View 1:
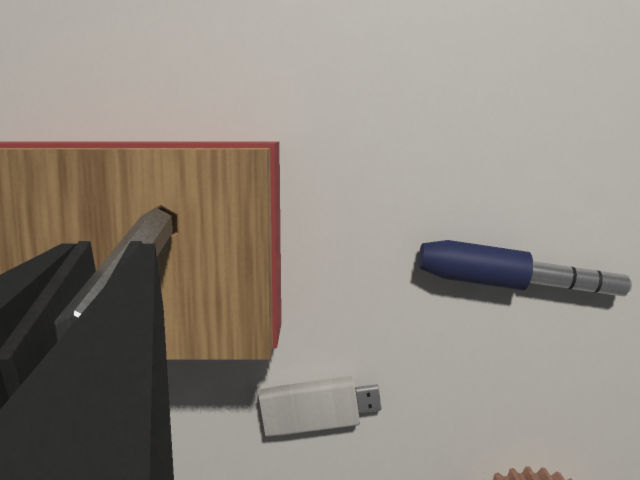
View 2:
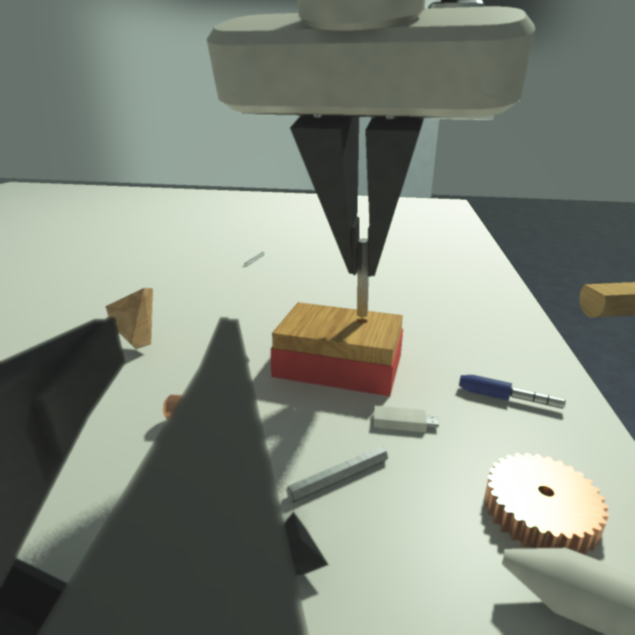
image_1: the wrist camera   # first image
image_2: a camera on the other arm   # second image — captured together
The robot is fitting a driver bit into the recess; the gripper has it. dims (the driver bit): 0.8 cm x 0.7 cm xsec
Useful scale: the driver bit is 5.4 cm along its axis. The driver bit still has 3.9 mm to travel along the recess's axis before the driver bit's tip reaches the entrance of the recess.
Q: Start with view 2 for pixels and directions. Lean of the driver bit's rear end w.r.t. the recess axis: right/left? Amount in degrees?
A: 1° left
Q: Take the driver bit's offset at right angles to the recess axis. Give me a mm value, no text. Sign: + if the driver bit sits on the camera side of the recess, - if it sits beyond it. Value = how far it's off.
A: -1
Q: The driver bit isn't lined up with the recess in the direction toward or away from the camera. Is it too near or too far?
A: Too far
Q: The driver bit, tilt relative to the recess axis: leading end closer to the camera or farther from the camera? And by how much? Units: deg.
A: 10° farther
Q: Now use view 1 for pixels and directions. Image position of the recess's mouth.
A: (161, 224)
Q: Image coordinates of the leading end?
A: (157, 223)
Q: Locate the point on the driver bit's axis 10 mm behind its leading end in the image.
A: (147, 237)
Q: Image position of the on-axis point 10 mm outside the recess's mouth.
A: (150, 231)
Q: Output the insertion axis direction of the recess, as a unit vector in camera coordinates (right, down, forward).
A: [0.00, -0.18, 0.98]
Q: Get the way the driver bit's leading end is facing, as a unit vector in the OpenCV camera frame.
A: [-0.01, -0.35, 0.94]
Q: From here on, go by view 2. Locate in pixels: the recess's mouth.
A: (361, 320)
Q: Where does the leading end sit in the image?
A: (362, 314)
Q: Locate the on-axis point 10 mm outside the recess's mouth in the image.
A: (362, 306)
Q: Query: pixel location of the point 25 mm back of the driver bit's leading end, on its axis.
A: (363, 282)
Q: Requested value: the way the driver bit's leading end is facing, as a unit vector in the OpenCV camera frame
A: [0.03, 0.83, 0.56]
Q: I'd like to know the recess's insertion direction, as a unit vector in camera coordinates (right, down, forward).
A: [-0.01, 0.91, 0.42]
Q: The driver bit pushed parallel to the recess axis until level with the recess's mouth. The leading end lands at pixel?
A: (361, 320)
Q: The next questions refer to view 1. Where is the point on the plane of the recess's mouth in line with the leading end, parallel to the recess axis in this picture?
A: (161, 220)
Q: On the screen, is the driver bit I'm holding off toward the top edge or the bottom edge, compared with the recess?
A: top
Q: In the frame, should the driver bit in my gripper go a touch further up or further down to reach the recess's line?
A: down
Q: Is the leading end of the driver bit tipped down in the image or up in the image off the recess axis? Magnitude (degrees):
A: 10° up
